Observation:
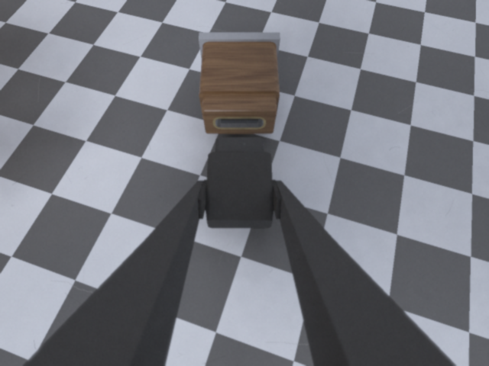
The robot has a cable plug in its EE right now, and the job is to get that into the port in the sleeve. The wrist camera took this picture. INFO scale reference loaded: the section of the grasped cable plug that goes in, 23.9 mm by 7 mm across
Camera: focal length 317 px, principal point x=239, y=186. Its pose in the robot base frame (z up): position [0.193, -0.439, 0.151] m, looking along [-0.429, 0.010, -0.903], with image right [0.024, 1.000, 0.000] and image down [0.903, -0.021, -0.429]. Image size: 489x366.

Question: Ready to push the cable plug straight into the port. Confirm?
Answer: Yes. It's lined up and straight, so push it straight in.

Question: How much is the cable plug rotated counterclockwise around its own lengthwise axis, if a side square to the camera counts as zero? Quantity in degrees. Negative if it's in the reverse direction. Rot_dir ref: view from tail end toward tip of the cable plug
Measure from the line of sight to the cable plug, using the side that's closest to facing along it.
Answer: 0

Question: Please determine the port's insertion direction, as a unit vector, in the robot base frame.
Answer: [-1.00, 0.02, 0.00]

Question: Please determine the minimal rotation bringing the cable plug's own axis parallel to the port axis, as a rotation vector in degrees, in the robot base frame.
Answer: [0, 0, 0]
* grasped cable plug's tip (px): x=239, y=141
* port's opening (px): x=239, y=123
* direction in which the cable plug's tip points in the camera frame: [0.00, -0.90, 0.43]
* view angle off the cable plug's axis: 56°
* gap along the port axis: 11 mm
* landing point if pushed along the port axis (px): x=239, y=122
